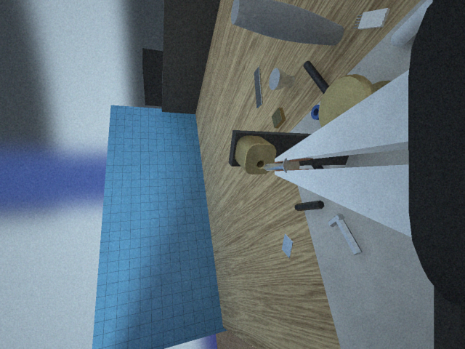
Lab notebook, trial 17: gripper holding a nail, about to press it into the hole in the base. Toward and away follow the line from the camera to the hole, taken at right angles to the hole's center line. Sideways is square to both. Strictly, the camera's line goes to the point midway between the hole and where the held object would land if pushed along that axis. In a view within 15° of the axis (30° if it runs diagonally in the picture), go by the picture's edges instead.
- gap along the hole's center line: 3 mm
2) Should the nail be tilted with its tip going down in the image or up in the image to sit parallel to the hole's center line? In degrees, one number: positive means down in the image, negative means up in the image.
-18
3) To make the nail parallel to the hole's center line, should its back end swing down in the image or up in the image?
down
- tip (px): (263, 167)
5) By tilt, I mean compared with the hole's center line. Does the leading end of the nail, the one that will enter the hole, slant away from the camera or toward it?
away
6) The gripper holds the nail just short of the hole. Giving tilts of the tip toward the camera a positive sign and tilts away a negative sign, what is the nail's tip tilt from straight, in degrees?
-19°
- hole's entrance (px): (260, 164)
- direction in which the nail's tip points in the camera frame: [-0.28, 0.01, 0.96]
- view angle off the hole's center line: 36°
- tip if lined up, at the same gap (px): (262, 166)
